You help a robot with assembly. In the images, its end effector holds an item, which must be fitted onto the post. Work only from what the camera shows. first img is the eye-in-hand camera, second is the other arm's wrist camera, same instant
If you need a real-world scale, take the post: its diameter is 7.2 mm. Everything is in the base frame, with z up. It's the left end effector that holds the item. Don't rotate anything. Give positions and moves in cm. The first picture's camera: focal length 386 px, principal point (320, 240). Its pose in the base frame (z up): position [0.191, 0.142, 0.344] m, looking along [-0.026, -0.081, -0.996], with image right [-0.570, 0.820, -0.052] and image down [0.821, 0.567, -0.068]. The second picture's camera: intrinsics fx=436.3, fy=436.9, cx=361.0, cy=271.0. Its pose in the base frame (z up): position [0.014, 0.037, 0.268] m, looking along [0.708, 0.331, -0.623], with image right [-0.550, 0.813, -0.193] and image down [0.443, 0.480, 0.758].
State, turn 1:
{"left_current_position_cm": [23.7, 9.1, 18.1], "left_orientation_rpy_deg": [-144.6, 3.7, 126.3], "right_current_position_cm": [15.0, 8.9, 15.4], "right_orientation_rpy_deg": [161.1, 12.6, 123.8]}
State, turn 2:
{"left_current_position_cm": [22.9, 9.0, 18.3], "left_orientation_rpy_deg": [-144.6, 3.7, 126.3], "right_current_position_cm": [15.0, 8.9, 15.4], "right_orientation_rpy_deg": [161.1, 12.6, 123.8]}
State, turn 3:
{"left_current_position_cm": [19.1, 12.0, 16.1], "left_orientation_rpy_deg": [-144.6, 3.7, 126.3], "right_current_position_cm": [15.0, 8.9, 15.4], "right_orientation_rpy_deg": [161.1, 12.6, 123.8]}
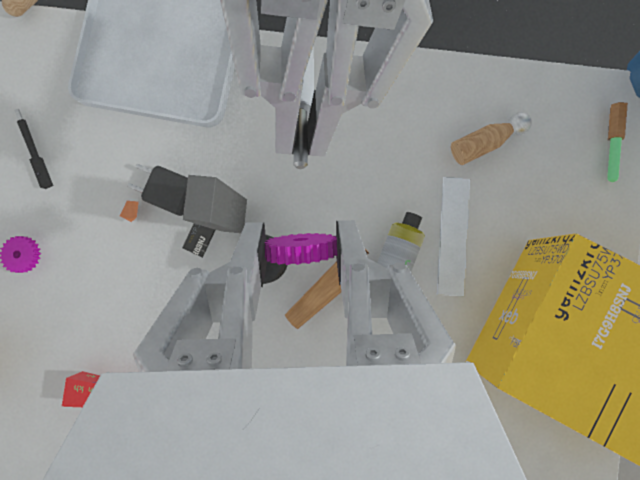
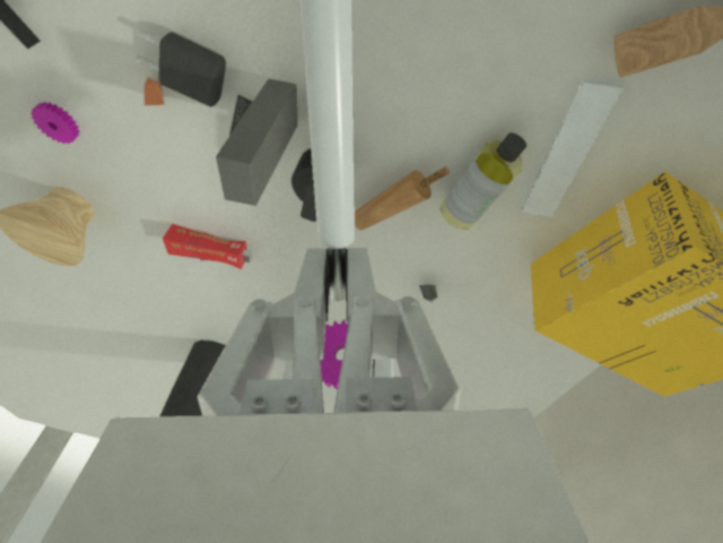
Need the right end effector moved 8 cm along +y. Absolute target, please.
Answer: [15.0, 16.9, 15.4]
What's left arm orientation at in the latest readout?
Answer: [-144.6, 3.7, 126.3]
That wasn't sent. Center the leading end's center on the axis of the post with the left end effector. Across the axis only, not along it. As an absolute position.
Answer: [19.1, 12.0, 16.1]
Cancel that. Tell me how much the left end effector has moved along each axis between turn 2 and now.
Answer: [-3.8, 3.0, -2.2]
